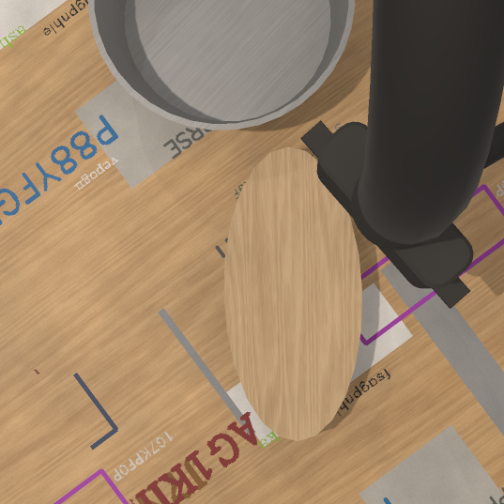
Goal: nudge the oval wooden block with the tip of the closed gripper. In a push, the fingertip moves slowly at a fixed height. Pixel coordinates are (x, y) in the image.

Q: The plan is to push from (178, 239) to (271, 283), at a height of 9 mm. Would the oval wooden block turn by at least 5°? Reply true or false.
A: false
